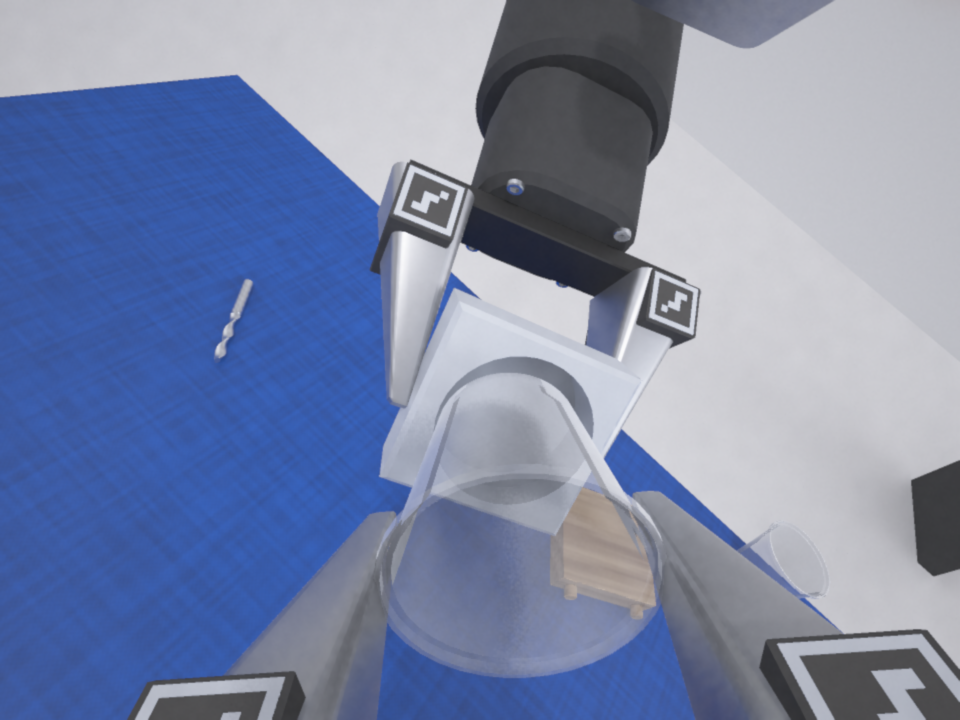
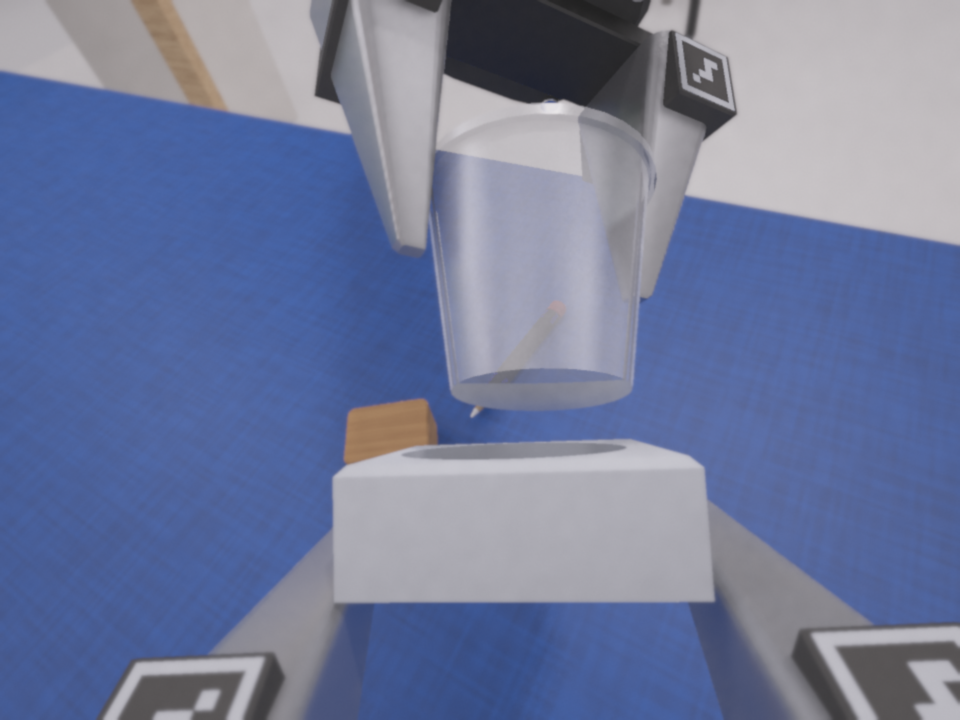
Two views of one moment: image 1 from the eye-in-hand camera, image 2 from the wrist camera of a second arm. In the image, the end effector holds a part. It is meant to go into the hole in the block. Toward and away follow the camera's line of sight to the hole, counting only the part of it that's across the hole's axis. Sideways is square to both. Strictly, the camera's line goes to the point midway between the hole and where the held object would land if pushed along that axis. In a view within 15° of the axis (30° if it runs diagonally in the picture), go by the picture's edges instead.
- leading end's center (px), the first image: (506, 433)
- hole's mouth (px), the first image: (514, 433)
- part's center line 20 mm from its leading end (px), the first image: (512, 493)
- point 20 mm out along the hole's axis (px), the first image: (530, 474)
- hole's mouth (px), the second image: (512, 449)
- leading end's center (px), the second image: (540, 392)
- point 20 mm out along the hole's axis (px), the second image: (508, 342)
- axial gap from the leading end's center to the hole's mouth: 10.1 mm
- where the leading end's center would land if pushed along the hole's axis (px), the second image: (542, 449)
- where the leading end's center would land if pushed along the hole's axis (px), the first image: (500, 415)

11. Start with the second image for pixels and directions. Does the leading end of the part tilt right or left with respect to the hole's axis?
left

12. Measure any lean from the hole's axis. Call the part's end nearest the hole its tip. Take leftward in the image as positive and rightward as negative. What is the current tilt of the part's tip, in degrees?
2°

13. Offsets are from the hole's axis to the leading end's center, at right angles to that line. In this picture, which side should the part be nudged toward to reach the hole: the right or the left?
It should be nudged toward the left.

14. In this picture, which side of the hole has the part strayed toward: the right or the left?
It has strayed toward the right.

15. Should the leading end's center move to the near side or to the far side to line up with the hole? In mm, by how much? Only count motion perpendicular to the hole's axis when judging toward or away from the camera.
3.1 mm to the far side

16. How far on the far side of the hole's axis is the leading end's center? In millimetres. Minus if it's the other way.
-3.1

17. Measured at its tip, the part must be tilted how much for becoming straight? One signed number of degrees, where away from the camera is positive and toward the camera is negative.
+11°

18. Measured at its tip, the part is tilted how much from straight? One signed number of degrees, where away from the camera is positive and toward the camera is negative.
-11°
